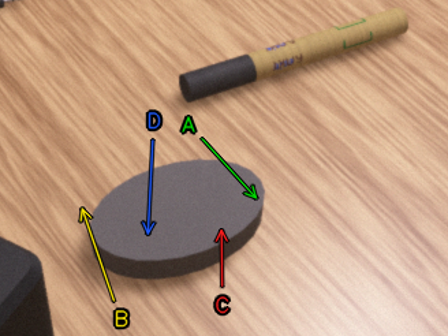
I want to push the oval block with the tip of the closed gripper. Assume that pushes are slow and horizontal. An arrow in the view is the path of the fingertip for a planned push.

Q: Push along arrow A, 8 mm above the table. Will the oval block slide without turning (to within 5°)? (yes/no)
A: no
